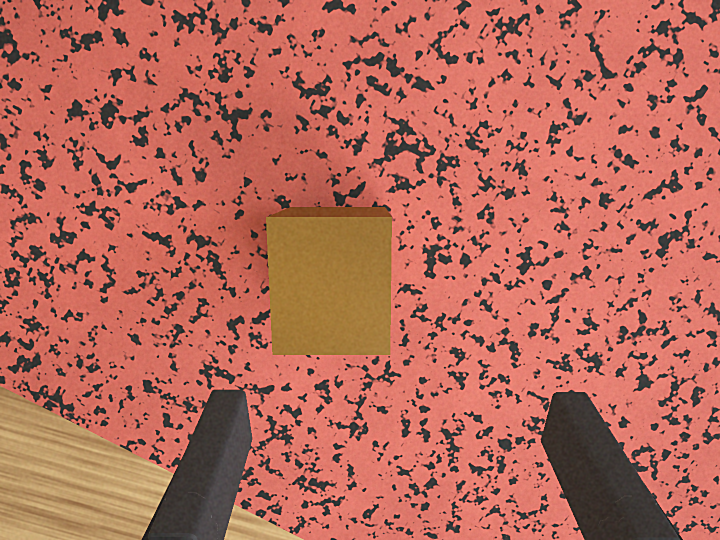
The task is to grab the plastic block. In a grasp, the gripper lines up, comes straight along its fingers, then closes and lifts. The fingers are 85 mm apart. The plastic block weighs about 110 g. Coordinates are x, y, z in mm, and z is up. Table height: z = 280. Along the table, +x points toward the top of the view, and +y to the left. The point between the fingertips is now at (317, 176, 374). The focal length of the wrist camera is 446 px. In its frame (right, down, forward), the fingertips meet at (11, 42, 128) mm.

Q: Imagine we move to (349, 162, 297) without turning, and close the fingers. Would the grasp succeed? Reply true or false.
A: false
